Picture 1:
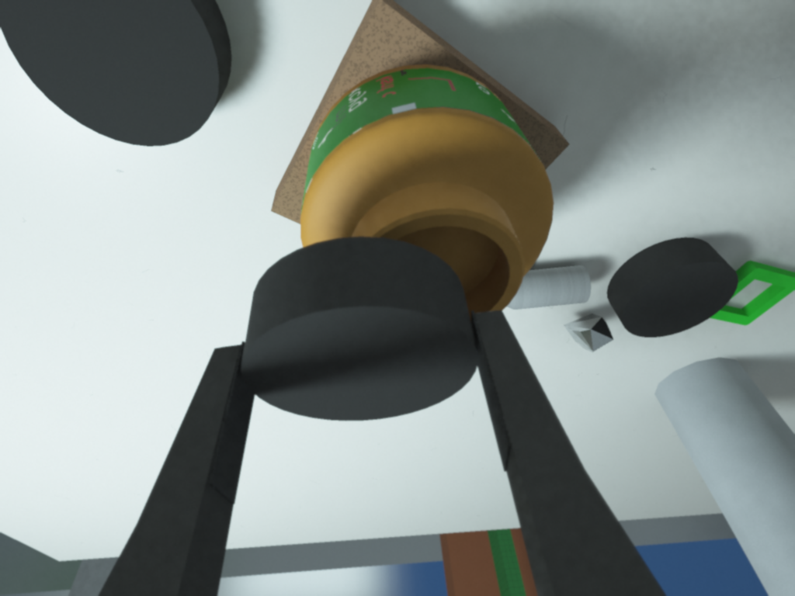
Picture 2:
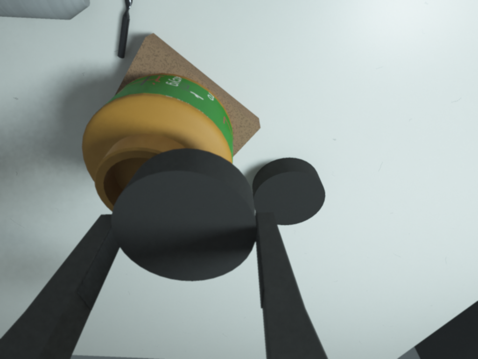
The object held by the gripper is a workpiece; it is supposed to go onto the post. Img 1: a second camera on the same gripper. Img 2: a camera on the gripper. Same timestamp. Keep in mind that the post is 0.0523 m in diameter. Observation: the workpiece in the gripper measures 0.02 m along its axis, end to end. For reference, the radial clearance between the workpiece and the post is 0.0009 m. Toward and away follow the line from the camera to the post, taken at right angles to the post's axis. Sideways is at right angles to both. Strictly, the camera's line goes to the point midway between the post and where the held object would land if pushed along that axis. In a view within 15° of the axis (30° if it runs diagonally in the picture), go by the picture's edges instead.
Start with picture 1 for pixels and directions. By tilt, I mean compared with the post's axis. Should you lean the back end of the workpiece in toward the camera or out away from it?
toward
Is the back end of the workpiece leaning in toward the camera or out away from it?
away
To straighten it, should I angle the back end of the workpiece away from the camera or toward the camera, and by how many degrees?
Toward the camera, 7 degrees
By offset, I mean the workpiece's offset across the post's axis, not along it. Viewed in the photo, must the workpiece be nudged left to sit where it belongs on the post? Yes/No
No
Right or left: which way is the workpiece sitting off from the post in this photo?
left
